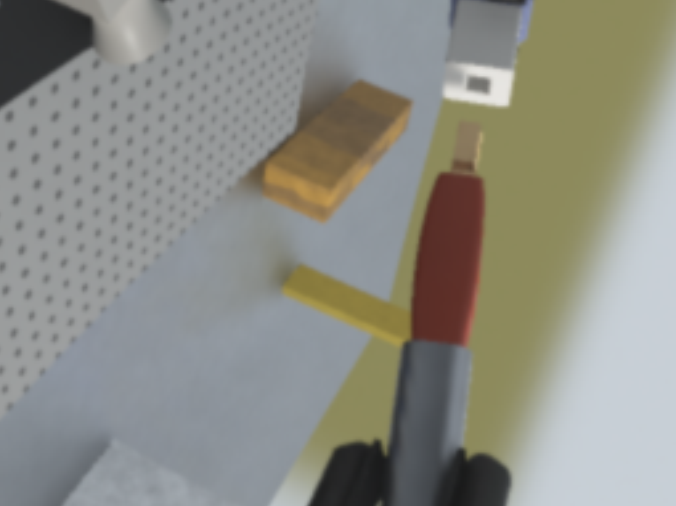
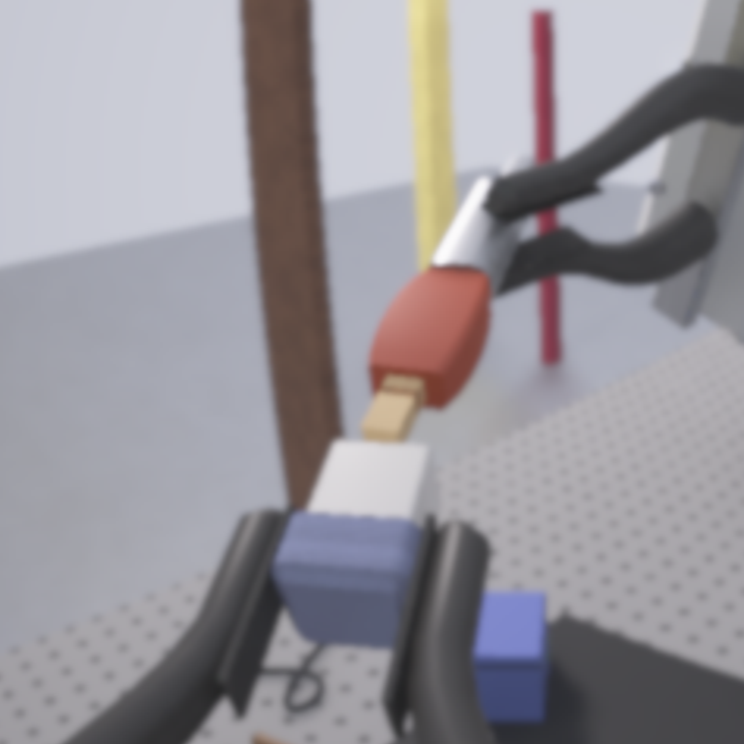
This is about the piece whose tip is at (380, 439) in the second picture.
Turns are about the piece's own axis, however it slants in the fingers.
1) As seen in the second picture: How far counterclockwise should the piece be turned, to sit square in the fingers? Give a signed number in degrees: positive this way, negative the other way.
-13
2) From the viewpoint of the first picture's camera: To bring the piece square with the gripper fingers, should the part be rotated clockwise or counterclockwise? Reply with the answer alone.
counterclockwise
